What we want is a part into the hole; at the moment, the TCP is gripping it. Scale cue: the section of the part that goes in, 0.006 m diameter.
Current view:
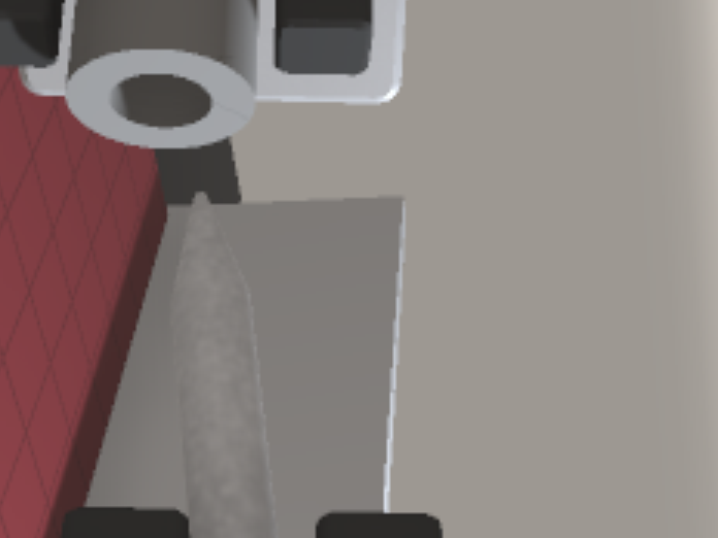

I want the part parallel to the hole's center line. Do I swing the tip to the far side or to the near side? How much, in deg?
1 deg to the near side

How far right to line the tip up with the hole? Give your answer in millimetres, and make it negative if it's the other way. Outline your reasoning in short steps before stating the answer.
Tip at (200, 195), hole at (160, 101)
Gap along the axis ≈ 9.8 mm
Pushed straight in, it lands at (205, 89)
Its miss has a component of 44.1 px right
Scale that way ≈ 12.12 px/mm
Offset = 44.1 / 12.12 = 3.6 mm
So: -3.6

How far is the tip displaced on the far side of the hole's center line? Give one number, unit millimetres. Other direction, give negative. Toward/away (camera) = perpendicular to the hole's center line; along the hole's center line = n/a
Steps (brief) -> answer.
Tip at (200, 195), hole at (160, 101)
Gap along the axis ≈ 9.8 mm
Pushed straight in, it lands at (205, 89)
Its miss has a component of 14.7 px to the near side
Scale that way ≈ 6.37 px/mm
Offset = 14.7 / 6.37 = 2.3 mm
So: -2.3
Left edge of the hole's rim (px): (109, 98)
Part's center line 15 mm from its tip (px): (217, 375)
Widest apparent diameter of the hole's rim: 103 px
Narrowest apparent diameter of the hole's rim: 54 px
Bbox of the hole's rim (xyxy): [109, 73, 212, 127]
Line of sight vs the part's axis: 61 deg
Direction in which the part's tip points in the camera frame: [-0.12, -0.83, 0.55]
